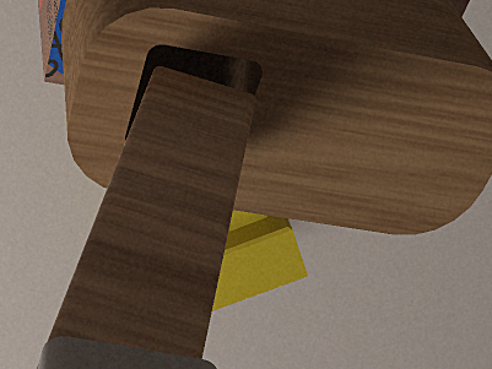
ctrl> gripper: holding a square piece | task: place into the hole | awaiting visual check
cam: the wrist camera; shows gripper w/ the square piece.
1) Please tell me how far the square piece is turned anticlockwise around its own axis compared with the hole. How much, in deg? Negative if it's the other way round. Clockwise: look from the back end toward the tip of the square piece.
0
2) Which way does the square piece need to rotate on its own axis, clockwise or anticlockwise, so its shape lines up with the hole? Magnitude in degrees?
0 degrees
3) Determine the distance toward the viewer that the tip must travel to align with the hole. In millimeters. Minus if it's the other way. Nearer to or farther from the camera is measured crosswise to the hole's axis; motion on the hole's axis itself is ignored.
1
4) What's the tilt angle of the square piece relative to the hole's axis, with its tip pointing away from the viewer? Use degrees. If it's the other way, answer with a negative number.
7
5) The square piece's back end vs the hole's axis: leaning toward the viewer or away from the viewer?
toward
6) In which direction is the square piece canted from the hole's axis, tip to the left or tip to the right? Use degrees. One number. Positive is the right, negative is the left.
14
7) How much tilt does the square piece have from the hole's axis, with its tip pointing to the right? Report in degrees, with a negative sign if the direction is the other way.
14
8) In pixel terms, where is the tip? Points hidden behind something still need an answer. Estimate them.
(192, 124)
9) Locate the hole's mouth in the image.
(192, 106)
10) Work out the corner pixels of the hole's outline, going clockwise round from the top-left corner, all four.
(150, 42), (266, 63), (230, 164), (122, 146)
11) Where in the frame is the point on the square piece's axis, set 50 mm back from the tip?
(139, 301)
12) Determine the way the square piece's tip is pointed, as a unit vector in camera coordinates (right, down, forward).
[0.20, -0.63, 0.75]
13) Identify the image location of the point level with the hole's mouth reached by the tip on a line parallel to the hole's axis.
(189, 113)
